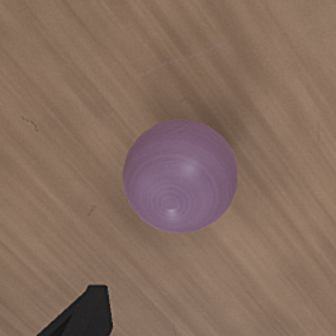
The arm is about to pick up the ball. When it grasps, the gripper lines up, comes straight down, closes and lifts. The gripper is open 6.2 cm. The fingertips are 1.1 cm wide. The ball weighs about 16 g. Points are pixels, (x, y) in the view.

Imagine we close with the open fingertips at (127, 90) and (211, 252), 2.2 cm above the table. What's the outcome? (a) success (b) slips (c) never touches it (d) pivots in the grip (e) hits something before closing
a
